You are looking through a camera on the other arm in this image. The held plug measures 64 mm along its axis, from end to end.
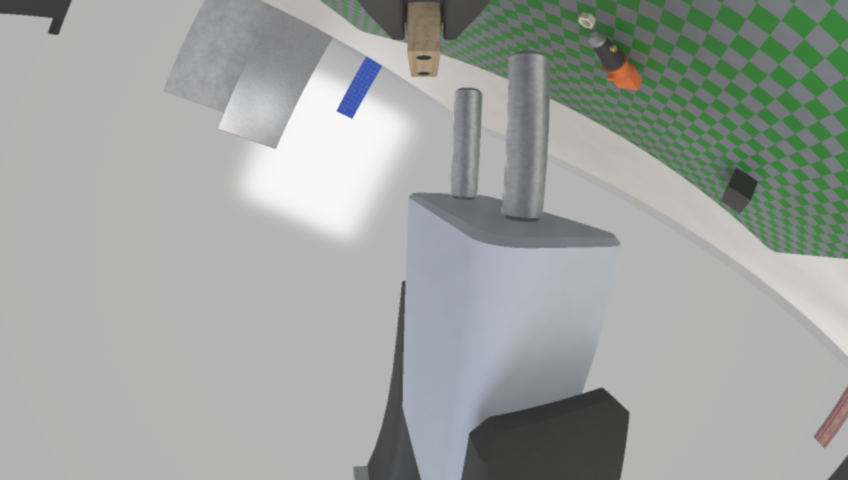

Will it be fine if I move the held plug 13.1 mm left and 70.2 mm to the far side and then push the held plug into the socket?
No. Swing the held plug's back end 2.7 degrees right, pivoting on its tip. Twist it 12.0 degrees counterclockwise, as seen from its back end. Then make that move, and push it straight in.
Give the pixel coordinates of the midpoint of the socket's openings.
[423, 66]
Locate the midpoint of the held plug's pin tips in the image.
[493, 75]
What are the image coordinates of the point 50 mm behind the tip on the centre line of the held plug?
[464, 403]
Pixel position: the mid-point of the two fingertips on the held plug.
[484, 322]
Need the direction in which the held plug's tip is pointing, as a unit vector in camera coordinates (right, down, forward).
[0.05, -0.97, -0.23]
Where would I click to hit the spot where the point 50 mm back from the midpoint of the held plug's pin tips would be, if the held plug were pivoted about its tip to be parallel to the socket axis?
[477, 404]
